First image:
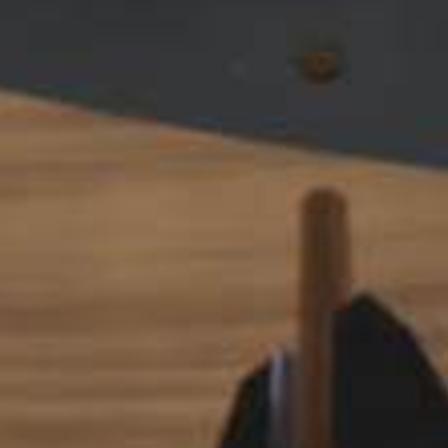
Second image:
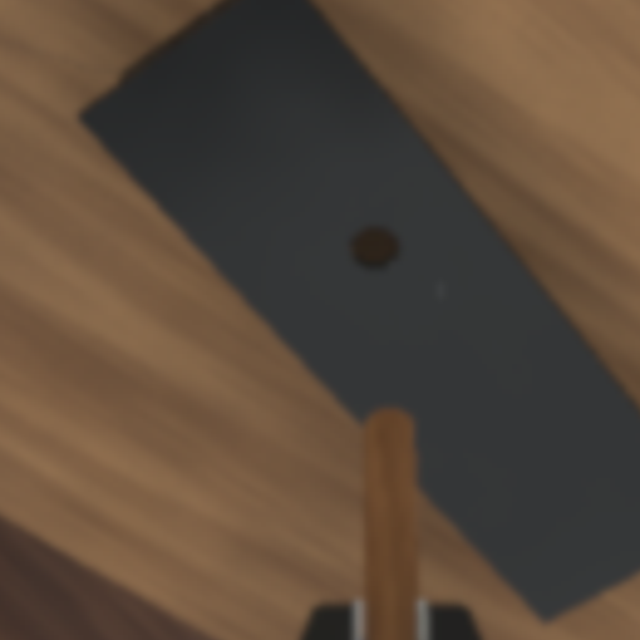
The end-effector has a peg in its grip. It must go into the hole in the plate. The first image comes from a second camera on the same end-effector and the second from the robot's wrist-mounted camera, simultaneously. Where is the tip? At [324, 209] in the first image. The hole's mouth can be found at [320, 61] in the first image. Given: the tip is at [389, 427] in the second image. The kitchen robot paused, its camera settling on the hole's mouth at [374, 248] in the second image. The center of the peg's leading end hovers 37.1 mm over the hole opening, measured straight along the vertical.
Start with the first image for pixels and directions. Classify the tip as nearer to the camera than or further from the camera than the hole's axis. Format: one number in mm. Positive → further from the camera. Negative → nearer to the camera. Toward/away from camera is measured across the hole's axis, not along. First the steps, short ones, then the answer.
The first image: tip at [324, 209], hole at [320, 61]
The second image: tip at [389, 427], hole at [374, 248]
Let g be the gap along the axis, d the offset away from the first image's camera, and s the offset to the right in the first image
s ≈ -0.4 mm
In the first image it looks 15.8 mm out along the axis: 0.4 g + 0.92 d = 15.8
In the second image it looks 18.5 mm out along the axis: 0.51 g - 0.64 d - 0.57 s = 18.5
Solving: g = 37.1 mm, d = 1.0 mm
So: 1.0
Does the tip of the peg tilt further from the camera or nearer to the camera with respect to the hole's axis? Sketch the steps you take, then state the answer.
If it were straight, the peg would be seen about 30° from end-on
It's seen about 27° from end-on
Its tail end leans 30 - 27 = 3° nearer to the camera, so its tip points further from the camera
So: further
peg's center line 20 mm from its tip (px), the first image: [325, 306]
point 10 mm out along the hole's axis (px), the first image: [322, 93]
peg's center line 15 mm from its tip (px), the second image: [390, 526]
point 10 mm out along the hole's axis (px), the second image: [375, 292]
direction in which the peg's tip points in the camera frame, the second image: [0.01, -0.59, 0.80]
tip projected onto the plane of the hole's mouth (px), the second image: [382, 245]
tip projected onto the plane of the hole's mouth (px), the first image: [317, 68]
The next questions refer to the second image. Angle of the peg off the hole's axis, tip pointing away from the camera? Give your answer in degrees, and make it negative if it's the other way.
-2
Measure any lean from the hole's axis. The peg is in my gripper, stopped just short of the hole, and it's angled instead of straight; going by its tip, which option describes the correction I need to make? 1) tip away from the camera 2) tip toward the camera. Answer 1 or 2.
1
